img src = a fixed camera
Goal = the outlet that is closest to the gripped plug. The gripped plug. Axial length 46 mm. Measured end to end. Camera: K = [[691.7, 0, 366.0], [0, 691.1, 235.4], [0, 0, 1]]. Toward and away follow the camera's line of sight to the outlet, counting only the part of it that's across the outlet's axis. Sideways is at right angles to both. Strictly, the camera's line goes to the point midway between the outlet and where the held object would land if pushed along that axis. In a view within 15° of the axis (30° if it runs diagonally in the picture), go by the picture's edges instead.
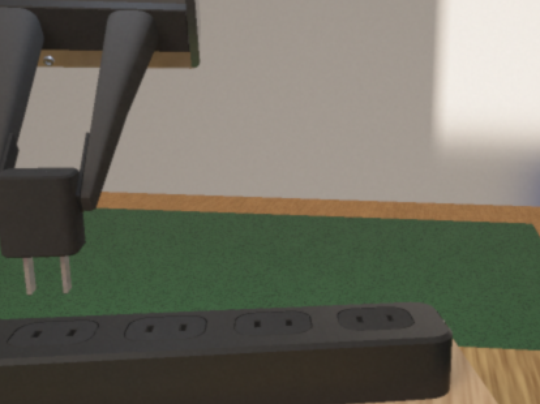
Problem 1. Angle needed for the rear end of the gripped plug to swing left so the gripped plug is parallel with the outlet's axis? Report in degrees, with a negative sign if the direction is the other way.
0.0
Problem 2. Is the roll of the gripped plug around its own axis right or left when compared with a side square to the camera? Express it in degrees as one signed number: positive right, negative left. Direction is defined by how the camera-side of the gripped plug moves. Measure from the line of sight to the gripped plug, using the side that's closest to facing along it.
-15.2
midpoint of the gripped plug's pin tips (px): (49, 291)
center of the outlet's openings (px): (54, 332)
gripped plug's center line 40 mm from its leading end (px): (38, 187)
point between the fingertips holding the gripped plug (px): (39, 205)
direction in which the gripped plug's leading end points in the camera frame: [-0.02, 0.97, 0.26]
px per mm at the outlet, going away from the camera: 1.0
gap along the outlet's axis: 16.6 mm
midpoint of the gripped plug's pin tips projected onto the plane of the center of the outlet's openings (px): (54, 332)
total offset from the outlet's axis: 0.1 mm
